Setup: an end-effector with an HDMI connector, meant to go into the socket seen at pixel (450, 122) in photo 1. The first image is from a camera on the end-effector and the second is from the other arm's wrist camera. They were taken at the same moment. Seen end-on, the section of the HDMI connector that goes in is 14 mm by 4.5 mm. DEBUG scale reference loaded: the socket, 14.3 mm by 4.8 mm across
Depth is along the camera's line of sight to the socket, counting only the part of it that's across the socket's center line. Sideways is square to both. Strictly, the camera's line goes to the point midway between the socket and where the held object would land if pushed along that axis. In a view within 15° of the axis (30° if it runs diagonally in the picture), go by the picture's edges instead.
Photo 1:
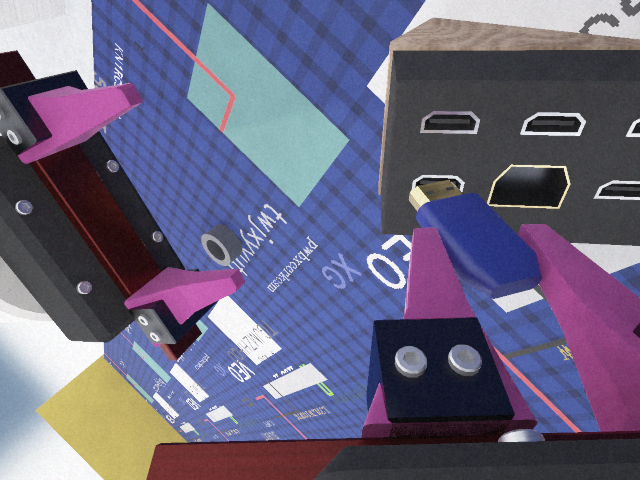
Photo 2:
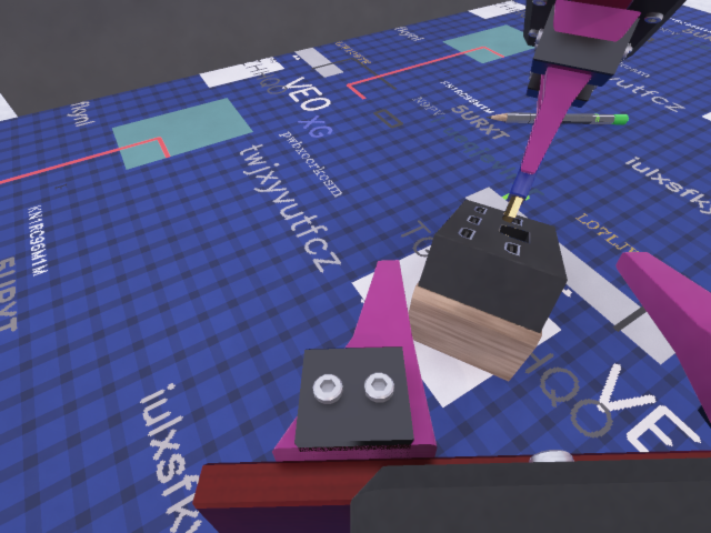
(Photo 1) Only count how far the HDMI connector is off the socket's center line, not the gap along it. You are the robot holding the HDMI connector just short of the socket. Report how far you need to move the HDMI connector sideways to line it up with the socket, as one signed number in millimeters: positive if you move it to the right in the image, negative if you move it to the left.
+9.3 mm

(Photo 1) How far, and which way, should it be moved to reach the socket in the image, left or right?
9.3 mm right

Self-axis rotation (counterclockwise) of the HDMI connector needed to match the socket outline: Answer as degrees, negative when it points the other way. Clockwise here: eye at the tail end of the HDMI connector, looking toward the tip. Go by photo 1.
0

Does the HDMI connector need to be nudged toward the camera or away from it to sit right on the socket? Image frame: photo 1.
Toward it

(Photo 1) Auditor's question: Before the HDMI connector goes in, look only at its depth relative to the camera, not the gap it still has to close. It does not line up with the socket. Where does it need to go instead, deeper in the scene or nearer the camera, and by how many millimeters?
Nearer the camera, 12.0 mm

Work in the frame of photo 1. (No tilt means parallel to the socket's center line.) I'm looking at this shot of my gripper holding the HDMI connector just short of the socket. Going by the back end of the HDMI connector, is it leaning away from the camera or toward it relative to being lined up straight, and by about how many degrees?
Away from the camera, 9°

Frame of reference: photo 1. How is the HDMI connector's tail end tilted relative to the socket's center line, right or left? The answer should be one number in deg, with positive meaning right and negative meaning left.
20
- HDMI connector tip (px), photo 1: (431, 188)
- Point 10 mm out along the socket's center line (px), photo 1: (455, 138)
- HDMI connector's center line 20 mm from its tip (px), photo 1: (468, 232)
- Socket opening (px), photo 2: (466, 232)
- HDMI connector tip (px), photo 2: (507, 219)
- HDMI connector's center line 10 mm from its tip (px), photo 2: (516, 197)
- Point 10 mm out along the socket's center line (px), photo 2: (473, 213)
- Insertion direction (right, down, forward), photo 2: [-0.21, 0.88, 0.43]
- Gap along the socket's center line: 12.8 mm
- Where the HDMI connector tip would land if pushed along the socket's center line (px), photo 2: (496, 245)
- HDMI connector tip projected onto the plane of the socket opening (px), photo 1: (427, 165)

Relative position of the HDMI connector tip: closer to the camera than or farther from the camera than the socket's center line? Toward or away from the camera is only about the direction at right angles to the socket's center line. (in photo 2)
Closer

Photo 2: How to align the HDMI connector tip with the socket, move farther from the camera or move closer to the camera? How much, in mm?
4.6 mm farther

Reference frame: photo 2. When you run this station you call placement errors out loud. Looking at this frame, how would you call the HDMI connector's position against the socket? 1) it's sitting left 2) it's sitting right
2

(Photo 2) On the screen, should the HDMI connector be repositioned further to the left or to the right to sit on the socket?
It should be repositioned further to the left.
